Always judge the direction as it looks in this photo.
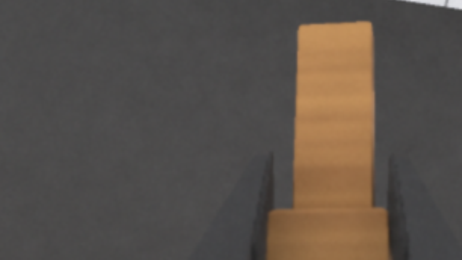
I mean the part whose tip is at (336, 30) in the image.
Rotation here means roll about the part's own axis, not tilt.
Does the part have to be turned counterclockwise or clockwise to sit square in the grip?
clockwise
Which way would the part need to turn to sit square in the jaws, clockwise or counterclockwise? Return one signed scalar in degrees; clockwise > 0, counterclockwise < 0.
7
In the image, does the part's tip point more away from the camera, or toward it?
away
